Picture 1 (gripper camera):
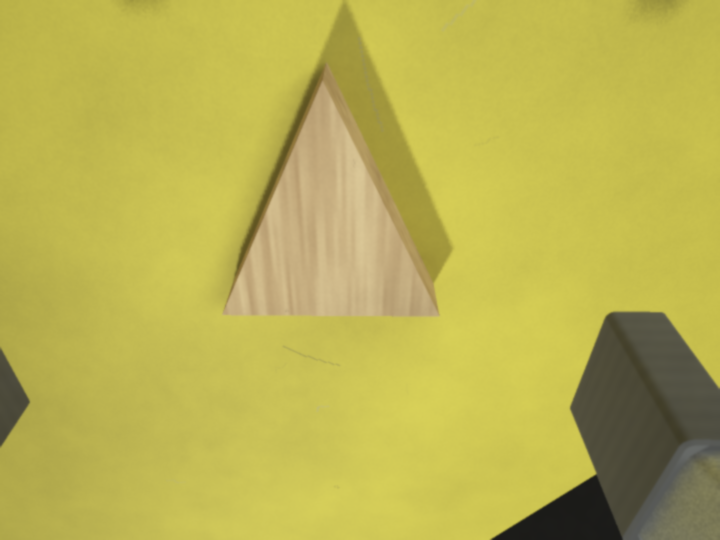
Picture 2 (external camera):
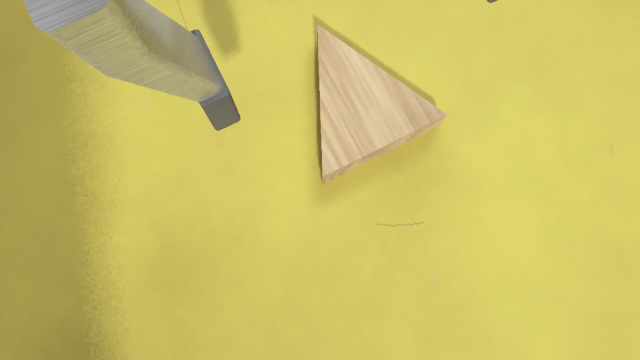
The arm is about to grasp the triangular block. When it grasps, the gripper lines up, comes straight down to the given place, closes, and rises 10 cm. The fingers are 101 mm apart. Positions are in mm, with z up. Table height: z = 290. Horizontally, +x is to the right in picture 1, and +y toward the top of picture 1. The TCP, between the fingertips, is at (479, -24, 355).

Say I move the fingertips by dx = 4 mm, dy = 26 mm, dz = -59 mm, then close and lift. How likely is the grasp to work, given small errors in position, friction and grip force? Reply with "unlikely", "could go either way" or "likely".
could go either way

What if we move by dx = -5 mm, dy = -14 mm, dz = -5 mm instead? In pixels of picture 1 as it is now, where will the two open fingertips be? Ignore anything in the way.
(28, 388) and (534, 394)

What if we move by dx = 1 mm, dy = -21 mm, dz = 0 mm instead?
(56, 430) and (564, 436)

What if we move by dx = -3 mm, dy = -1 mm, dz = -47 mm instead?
(103, 223) and (506, 229)
